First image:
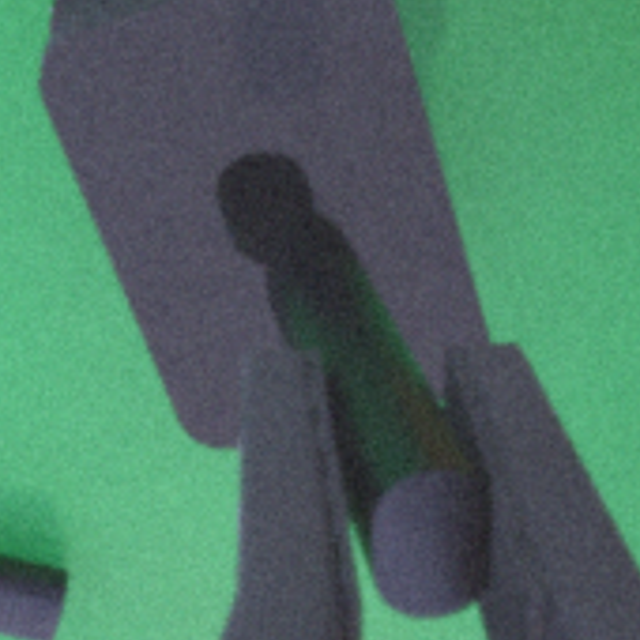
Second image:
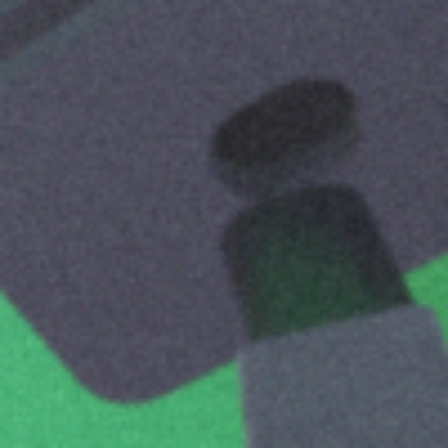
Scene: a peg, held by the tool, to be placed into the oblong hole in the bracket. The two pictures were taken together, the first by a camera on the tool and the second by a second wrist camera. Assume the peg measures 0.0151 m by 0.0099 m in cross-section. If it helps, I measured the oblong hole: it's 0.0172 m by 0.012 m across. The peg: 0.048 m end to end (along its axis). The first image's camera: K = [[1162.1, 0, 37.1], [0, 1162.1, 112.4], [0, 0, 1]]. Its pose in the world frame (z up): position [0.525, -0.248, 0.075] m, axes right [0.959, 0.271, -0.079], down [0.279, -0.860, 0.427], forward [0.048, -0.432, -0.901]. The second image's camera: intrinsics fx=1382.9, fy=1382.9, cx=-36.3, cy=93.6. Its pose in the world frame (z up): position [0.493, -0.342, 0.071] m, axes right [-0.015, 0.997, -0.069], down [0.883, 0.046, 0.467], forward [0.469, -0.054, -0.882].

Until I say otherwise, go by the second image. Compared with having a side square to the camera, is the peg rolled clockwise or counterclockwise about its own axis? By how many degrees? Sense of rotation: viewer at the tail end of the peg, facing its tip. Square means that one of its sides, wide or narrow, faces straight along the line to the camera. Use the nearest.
3.0° clockwise
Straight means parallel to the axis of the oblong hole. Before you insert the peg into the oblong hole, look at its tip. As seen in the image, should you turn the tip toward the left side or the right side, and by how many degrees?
The right side, 5.0 degrees
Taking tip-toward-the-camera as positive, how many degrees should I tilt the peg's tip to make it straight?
-4.8 degrees
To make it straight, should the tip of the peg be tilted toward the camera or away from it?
The tip should be tilted 4.8° away from the camera.
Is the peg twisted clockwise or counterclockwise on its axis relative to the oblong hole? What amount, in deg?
15.1° clockwise
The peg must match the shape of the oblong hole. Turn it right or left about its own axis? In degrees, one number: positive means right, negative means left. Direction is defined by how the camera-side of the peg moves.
-15.1
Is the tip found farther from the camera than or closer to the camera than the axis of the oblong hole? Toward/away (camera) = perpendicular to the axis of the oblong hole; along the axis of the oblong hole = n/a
farther
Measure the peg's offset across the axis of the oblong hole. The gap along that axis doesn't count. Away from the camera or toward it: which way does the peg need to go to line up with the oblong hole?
toward
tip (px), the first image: (306, 269)
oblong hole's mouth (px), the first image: (268, 209)
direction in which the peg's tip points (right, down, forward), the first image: [0.00, -0.34, 0.94]
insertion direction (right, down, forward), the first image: [0.08, -0.43, 0.90]
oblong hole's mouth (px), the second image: (287, 140)
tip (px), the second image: (294, 232)
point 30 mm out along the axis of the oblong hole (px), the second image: (334, 313)
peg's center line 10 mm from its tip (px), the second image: (321, 296)
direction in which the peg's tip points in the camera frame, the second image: [-0.04, -0.51, 0.86]
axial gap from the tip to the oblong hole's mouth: 11.8 mm
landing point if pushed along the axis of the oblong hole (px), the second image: (279, 170)
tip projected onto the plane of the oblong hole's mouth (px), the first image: (295, 219)
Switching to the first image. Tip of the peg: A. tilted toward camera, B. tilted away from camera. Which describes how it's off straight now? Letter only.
B
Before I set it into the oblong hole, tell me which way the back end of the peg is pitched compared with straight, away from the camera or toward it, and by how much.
Toward the camera by 4.0°
